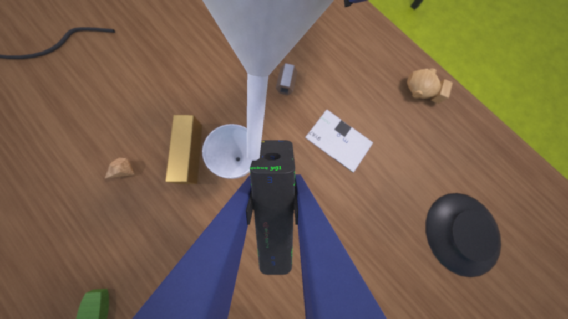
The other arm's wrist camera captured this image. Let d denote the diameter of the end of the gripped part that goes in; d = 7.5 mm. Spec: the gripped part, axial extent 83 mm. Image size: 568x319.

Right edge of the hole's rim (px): (280, 155)
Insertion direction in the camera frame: [0.00, 0.89, 0.45]
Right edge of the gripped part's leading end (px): (259, 156)
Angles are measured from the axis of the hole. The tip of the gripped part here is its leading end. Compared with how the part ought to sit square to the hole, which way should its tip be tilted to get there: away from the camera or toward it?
Toward it
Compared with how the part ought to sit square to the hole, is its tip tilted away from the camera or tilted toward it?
Away from the camera
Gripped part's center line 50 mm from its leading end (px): (260, 30)
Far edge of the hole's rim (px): (271, 152)
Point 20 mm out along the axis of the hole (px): (270, 118)
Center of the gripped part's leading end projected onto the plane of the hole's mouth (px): (253, 162)
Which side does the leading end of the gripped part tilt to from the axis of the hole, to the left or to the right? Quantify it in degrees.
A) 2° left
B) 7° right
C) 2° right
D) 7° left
D
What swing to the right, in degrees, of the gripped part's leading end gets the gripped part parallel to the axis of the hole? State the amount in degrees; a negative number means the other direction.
7
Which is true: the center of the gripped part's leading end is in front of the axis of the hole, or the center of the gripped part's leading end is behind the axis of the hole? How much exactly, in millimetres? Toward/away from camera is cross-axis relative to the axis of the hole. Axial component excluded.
In front, 6.1 mm
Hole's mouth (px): (272, 156)
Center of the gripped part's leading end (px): (253, 156)
